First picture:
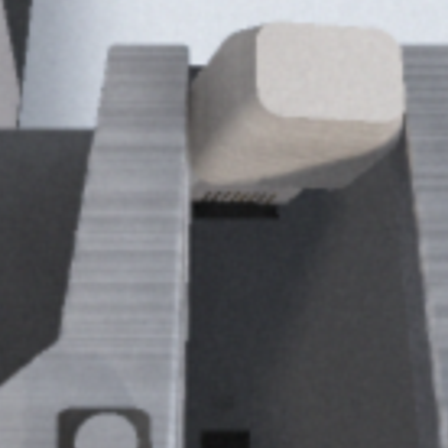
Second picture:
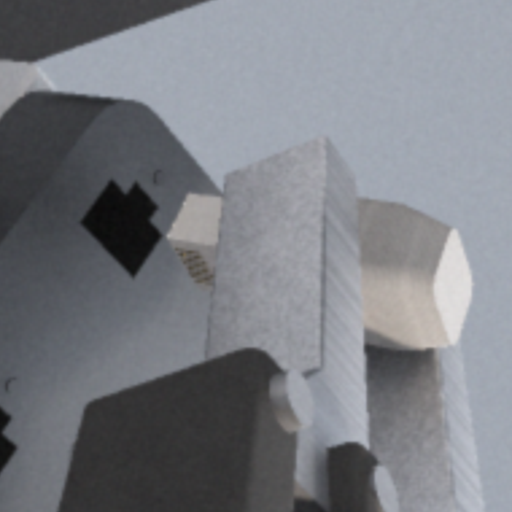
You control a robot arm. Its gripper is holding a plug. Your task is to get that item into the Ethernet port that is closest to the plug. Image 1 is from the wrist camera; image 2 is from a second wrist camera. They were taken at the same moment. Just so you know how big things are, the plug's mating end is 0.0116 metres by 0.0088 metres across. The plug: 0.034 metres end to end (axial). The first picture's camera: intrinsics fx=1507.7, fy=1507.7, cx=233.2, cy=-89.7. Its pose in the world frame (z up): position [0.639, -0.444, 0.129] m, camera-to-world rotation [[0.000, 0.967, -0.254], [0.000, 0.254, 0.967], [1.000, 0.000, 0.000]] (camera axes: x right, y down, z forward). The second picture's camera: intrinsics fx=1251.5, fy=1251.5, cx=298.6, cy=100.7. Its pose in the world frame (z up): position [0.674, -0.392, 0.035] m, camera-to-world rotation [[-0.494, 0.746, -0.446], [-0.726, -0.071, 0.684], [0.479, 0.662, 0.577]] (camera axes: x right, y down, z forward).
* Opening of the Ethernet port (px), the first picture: (225, 187)
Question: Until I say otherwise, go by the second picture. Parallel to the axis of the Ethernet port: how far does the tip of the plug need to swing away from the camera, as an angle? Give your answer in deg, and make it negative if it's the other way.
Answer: 18
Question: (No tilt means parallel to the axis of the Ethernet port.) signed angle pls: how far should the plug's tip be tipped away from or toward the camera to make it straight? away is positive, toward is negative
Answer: +18°
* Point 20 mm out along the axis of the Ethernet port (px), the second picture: (229, 253)
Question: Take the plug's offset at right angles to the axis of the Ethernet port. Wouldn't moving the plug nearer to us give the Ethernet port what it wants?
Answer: Yes
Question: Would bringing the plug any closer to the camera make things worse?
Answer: No
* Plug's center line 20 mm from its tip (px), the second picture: (340, 267)
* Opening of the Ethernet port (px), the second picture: (122, 229)
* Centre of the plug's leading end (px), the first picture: (233, 171)
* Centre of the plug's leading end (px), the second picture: (191, 241)
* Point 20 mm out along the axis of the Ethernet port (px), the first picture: (224, 173)
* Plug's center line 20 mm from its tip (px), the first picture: (285, 117)
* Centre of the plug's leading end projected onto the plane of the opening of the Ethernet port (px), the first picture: (233, 180)
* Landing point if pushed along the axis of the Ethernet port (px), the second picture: (130, 228)
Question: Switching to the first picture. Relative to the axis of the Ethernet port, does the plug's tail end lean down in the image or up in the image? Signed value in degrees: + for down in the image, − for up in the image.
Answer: -10
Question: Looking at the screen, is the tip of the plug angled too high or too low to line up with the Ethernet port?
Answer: Too low
